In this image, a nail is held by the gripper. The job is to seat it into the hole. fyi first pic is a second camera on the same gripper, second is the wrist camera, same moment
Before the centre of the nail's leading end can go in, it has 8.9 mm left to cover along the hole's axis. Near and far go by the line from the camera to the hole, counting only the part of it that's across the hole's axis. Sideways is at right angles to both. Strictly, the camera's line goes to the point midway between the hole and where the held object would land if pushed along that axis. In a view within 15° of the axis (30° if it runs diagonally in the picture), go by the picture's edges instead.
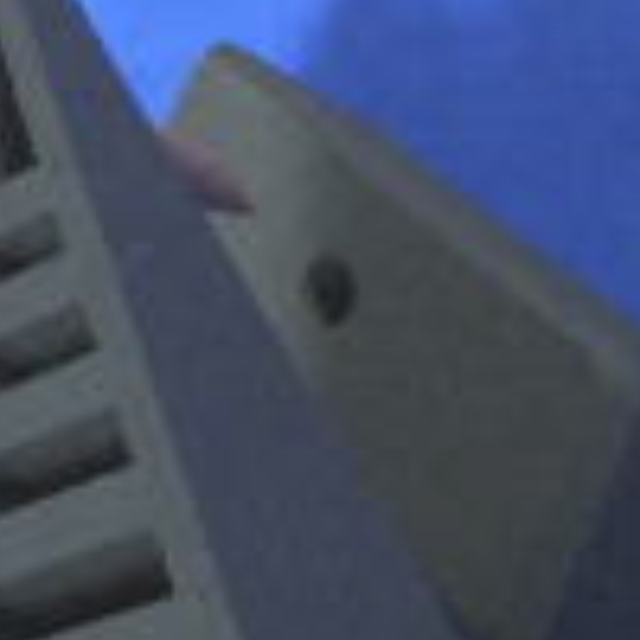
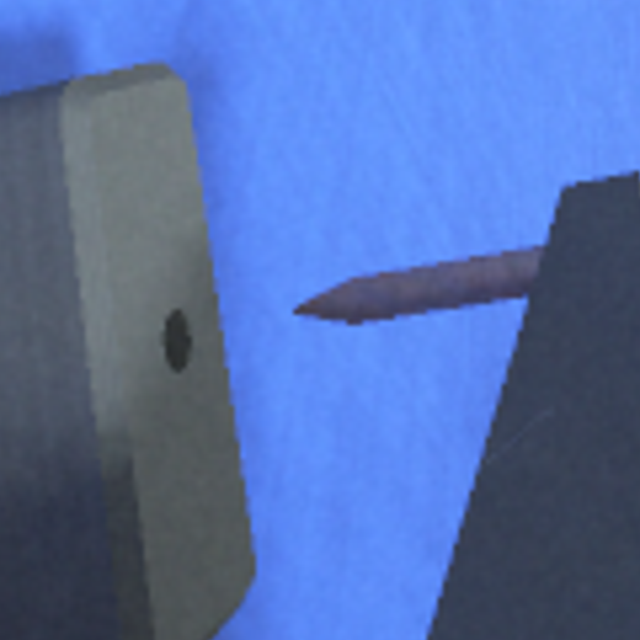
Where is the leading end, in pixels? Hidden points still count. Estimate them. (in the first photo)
(253, 211)
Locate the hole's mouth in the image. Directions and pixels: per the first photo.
(328, 290)
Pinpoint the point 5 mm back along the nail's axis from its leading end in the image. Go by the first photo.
(205, 182)
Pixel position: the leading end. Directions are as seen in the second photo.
(293, 311)
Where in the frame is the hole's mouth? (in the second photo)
(177, 340)
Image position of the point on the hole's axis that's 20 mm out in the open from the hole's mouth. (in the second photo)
(420, 298)
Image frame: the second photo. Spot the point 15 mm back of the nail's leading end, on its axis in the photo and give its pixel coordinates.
(480, 279)
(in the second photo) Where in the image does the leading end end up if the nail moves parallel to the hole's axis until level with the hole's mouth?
(190, 329)
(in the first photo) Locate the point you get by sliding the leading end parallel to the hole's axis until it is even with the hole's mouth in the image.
(340, 256)
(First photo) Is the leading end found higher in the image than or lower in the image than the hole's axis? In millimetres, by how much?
higher, 2.2 mm
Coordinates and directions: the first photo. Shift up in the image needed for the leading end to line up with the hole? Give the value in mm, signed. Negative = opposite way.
-2.2
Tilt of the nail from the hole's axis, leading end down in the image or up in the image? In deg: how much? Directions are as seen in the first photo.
down, 2°
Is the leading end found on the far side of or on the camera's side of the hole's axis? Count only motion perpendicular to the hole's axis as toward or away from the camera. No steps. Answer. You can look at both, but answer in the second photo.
far side
